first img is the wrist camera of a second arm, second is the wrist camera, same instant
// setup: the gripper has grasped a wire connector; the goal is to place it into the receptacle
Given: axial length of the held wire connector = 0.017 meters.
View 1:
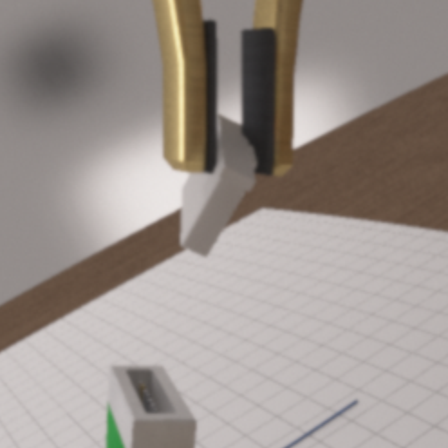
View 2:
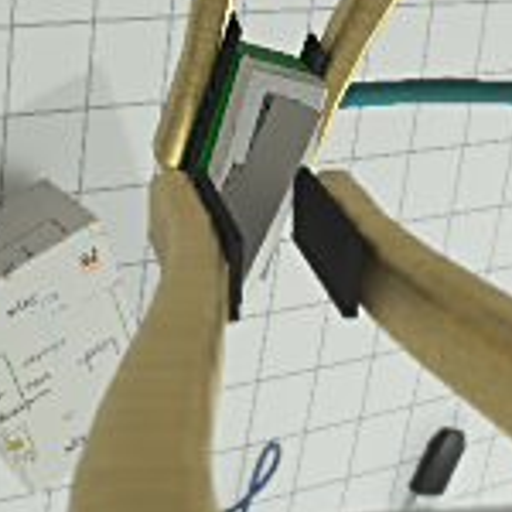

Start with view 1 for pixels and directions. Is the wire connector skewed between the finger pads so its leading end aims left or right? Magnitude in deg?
12.0 deg left

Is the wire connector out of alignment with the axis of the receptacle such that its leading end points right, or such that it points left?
Left

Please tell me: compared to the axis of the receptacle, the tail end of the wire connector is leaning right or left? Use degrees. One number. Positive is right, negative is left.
24.2

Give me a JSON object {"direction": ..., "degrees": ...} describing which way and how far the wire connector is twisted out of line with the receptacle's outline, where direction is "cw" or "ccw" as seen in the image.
{"direction": "cw", "degrees": 9.5}

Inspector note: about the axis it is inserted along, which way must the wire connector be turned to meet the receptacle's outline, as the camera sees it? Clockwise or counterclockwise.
counterclockwise

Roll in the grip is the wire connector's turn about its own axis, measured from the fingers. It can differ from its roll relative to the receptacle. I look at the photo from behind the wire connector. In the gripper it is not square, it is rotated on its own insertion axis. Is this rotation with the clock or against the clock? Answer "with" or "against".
with

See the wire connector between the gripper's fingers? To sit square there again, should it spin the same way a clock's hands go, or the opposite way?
It should spin the opposite way to a clock's hands, by 28.1°.

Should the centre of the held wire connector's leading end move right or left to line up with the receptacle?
Left

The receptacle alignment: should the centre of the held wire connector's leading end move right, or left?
Left

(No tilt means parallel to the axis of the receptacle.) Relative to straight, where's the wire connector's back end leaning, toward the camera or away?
It's leaning toward the camera.

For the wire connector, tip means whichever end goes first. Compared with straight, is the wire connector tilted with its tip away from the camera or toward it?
It's tilted with its tip away from the camera.

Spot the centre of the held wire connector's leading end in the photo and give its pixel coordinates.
(193, 221)

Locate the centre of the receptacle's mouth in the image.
(149, 389)

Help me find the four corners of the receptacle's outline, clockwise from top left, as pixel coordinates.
(124, 369), (152, 369), (177, 413), (146, 414)

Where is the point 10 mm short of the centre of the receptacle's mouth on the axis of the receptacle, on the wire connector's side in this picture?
(152, 339)

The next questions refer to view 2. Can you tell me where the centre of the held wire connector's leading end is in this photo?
(258, 232)

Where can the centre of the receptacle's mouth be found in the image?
(260, 176)

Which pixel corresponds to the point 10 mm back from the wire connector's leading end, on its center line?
(255, 215)

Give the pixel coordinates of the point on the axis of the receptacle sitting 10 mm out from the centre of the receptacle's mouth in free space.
(273, 196)

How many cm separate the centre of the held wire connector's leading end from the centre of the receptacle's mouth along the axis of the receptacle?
3.22 cm

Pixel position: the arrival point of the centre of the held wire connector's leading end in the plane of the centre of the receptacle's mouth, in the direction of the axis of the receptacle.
(216, 161)

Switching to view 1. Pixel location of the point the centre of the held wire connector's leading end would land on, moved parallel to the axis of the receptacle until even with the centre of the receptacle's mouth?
(184, 390)

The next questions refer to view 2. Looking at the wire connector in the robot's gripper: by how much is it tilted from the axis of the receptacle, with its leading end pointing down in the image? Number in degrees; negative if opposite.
27.7

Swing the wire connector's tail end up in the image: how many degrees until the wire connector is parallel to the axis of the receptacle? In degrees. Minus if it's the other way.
-27.7
